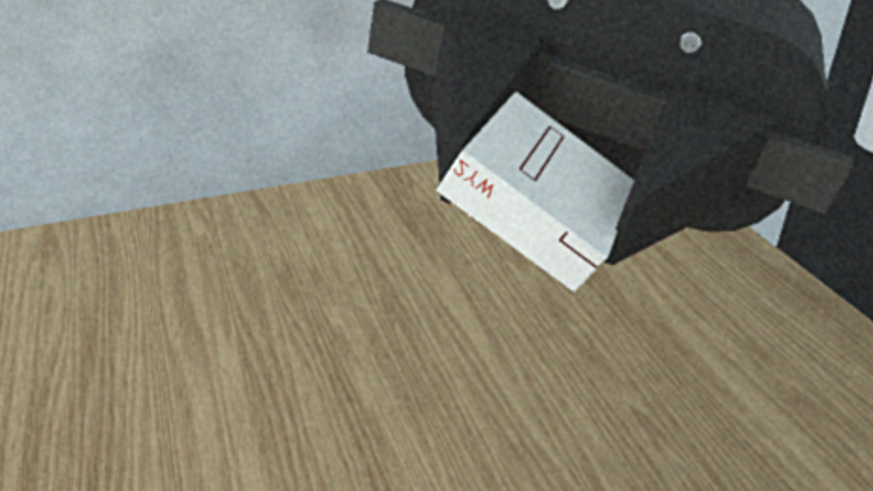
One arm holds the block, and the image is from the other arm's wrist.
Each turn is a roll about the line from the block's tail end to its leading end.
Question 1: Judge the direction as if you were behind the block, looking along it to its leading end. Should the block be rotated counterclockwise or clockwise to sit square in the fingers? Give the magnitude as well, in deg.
clockwise, 19°

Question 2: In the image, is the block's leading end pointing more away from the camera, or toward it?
toward
